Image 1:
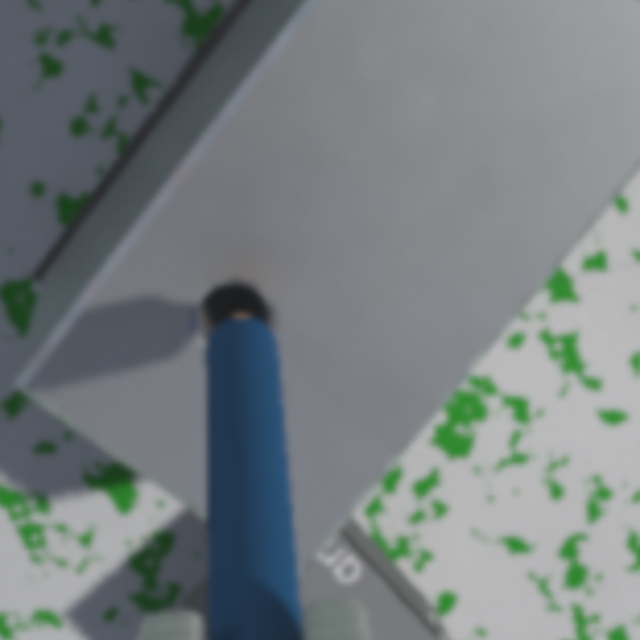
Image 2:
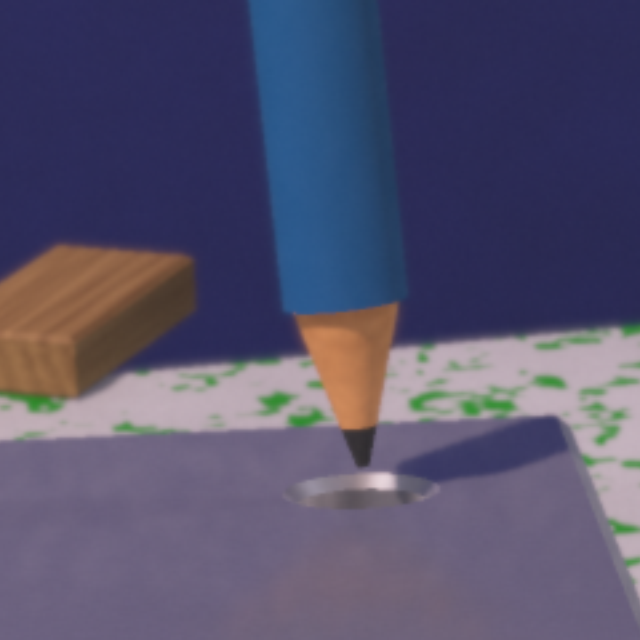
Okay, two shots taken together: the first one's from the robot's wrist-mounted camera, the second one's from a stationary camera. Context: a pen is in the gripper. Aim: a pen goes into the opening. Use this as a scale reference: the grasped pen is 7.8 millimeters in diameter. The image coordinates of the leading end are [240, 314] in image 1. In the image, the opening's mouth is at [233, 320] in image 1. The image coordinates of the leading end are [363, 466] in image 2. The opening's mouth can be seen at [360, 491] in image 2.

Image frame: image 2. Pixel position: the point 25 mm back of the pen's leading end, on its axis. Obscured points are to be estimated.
[319, 60]
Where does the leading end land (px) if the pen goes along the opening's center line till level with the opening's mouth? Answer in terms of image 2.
[364, 496]
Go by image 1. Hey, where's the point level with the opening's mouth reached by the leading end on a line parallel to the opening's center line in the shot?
[240, 309]
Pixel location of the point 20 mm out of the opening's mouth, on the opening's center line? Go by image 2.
[349, 171]
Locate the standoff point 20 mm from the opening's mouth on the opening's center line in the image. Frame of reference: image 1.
[232, 378]
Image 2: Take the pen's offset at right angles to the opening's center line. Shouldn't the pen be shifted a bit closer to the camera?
No
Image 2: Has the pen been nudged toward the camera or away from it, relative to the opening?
Toward it
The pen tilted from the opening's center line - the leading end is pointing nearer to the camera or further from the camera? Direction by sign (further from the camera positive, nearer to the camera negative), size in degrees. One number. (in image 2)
-3
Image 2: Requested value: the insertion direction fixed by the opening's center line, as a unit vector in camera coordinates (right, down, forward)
[0.05, 0.95, 0.31]
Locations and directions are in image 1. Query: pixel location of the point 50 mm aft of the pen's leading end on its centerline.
[250, 523]
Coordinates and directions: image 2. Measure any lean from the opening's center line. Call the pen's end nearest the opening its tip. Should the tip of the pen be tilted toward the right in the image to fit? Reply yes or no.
no
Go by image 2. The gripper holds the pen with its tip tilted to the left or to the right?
The tip is tilted to the right.
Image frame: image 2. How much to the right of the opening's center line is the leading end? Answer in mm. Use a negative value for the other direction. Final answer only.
+0.2
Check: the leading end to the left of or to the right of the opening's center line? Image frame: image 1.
right
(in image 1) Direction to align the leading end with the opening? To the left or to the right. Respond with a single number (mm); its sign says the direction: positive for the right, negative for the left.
-0.7
